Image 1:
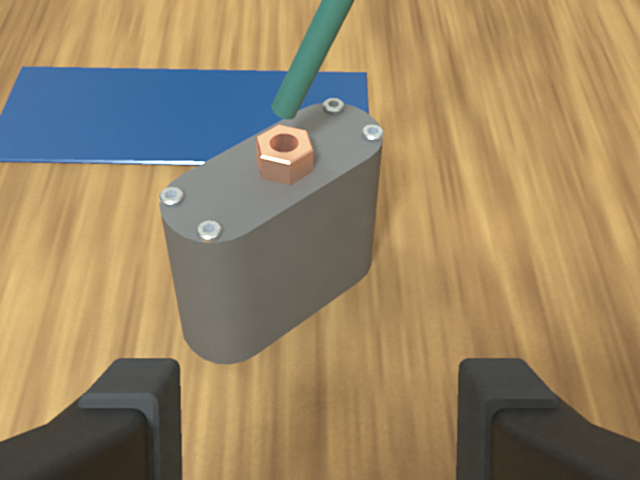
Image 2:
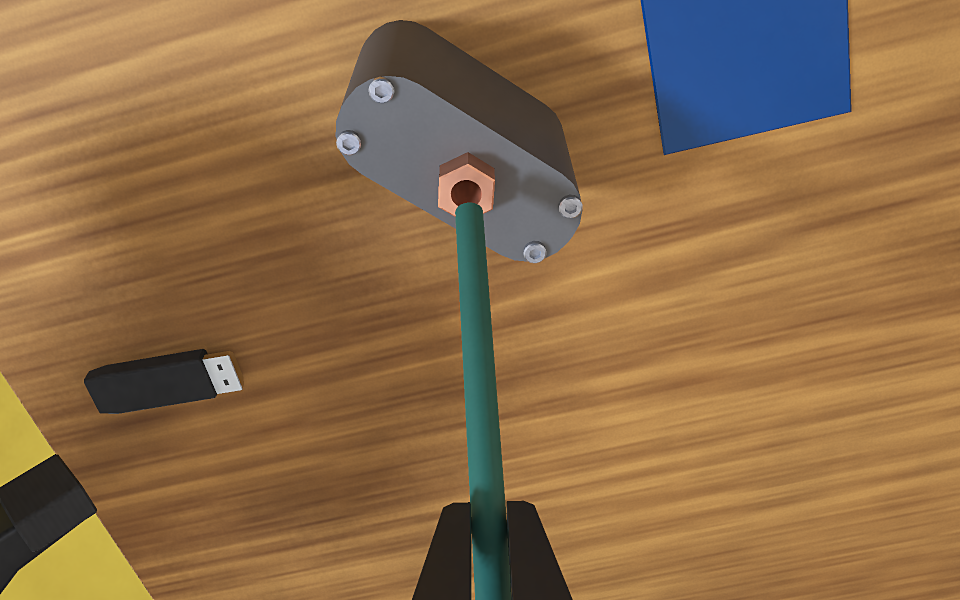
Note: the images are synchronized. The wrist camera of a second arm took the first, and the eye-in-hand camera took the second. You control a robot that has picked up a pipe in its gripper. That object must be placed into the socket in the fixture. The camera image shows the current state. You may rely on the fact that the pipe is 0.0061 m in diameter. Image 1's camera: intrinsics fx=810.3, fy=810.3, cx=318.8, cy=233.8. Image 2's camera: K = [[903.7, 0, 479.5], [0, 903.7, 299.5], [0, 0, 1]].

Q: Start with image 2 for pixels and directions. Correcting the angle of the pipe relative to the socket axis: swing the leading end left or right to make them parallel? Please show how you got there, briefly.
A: Leading end at (469, 212)
50 mm back along its center line: (481, 410)
If it were straight, that would be at (470, 338)
The difference has a component of 11.5 px right
At about 5.58 px/mm, that's 11.5 / 5.58 = 2.1 mm
Its tail end leans asin(2.1 / 50) = 2° that way, so its leading end points left
So: Right

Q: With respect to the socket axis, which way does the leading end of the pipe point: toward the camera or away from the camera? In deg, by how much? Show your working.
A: Leading end at (469, 212)
50 mm back along its center line: (481, 410)
If it were straight, that would be at (470, 338)
The difference has a component of 82.7 px away from the camera
At about 4.53 px/mm, that's 82.7 / 4.53 = 18.3 mm
Its tail end leans asin(18.3 / 50) = 21° that way, so its leading end points toward the camera
So: 21 degrees toward

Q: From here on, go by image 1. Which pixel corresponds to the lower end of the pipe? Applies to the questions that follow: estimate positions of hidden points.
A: (283, 110)

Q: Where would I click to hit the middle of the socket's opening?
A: (284, 142)

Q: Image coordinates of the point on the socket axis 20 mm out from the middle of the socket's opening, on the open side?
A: (282, 74)

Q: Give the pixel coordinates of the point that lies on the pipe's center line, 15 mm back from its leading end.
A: (307, 61)

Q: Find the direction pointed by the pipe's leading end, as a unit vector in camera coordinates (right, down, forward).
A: [-0.38, 0.59, 0.71]

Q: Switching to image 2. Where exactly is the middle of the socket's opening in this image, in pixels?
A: (466, 194)

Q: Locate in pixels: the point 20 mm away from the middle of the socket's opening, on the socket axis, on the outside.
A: (466, 234)

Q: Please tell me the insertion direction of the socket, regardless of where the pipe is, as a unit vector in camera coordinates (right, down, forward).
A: [-0.01, -0.52, 0.85]

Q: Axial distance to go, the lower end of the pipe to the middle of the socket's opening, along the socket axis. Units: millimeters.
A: 9.5 mm

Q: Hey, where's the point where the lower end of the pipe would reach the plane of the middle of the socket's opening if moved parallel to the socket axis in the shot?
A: (468, 194)

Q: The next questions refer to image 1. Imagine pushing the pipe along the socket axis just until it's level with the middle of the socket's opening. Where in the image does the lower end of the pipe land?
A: (284, 141)

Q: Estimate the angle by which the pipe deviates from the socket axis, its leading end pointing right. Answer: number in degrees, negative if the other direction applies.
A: -21
